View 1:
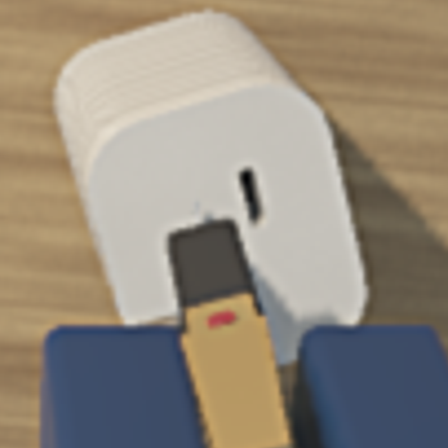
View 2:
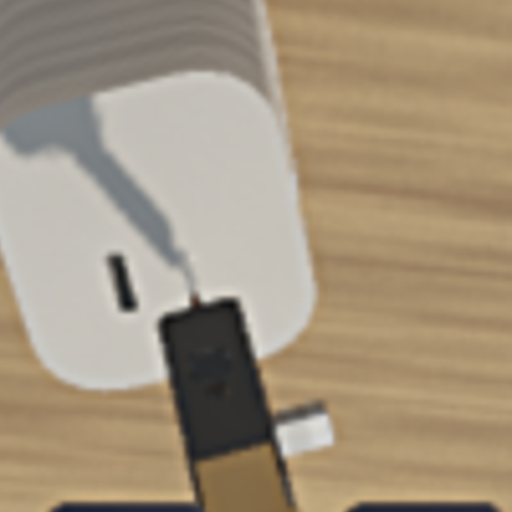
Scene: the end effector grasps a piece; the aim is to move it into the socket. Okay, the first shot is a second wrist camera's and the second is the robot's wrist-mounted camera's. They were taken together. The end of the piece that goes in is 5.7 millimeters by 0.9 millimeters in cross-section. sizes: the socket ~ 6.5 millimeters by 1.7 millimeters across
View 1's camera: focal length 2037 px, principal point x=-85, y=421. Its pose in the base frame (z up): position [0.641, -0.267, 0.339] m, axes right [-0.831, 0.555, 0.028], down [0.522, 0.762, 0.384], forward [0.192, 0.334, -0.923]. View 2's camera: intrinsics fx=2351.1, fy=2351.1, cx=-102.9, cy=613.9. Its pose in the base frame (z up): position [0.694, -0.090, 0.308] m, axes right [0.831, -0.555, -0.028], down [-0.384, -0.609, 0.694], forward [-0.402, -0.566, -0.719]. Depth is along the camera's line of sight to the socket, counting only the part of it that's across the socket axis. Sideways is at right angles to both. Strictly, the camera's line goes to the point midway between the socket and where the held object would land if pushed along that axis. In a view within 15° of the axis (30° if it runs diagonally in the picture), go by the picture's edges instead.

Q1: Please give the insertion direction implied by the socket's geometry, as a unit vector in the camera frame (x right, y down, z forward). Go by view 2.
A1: [0.03, -0.69, 0.72]
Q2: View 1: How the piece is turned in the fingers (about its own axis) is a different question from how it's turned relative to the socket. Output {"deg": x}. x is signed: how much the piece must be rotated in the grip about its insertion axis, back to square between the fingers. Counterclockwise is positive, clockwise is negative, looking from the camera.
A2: {"deg": -17}
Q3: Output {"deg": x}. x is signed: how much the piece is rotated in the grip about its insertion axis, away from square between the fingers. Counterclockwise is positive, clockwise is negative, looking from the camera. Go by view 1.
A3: {"deg": 17}
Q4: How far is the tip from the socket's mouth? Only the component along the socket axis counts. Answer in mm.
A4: 1.7 mm
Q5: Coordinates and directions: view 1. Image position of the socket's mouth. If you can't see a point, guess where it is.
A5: x=252, y=197
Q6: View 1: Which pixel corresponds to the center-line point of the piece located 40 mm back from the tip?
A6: x=241, y=395
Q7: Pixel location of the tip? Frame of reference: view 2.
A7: x=189, y=274
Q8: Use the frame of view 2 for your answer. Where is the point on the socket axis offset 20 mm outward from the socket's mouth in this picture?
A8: x=131, y=432
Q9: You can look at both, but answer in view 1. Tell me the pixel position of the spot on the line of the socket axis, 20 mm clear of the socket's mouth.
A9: x=292, y=258
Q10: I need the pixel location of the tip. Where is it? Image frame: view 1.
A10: x=199, y=224
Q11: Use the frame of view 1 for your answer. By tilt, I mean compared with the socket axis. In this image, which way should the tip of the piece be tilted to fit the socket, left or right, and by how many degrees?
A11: Left, 5 degrees
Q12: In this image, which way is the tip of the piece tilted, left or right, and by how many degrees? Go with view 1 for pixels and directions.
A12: Right, 5 degrees
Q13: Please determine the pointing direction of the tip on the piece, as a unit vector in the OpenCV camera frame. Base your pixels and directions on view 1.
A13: [0.04, -0.44, 0.90]
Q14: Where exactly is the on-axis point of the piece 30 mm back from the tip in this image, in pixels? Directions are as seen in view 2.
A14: x=242, y=489
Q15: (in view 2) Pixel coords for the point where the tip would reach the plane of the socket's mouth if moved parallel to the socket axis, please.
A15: x=187, y=262
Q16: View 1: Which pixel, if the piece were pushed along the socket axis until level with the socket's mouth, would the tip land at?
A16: x=197, y=220
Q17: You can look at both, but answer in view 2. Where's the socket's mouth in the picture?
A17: x=121, y=283
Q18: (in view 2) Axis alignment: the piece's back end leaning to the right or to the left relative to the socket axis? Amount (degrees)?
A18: right, 4°
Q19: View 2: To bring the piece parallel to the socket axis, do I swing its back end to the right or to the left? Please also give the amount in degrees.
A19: left, 4°
